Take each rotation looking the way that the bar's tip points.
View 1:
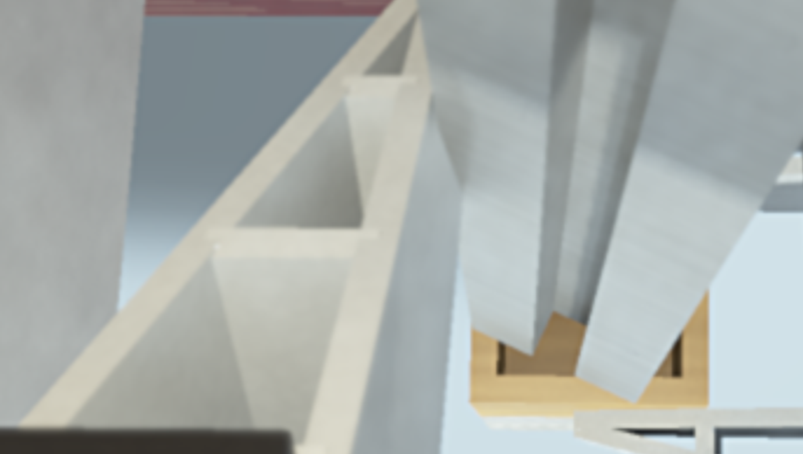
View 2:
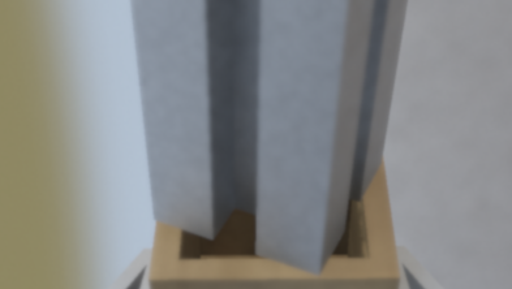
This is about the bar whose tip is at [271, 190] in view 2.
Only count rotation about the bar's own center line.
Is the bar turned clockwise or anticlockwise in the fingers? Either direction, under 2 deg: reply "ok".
clockwise
